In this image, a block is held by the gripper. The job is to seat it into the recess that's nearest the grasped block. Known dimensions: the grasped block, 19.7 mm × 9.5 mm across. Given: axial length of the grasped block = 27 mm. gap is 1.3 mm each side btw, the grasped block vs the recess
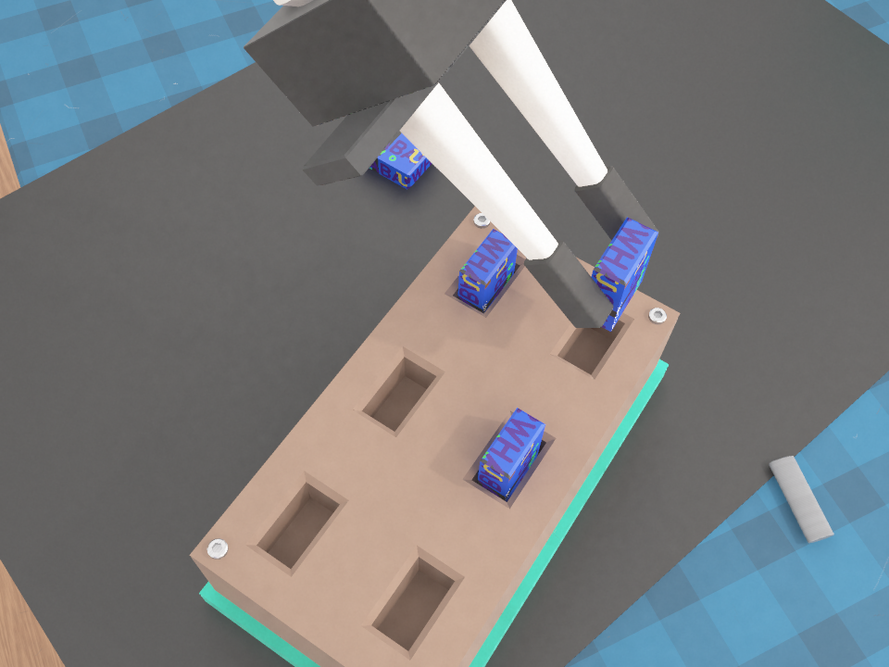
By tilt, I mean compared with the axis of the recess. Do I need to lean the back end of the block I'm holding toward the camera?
No.
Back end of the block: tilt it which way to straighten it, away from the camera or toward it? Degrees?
Away from the camera, 3°
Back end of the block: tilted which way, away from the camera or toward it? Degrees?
Toward the camera, 3°
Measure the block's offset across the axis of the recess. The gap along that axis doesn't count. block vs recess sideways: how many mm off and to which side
2 mm, right
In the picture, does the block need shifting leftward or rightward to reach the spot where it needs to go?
It needs shifting leftward.
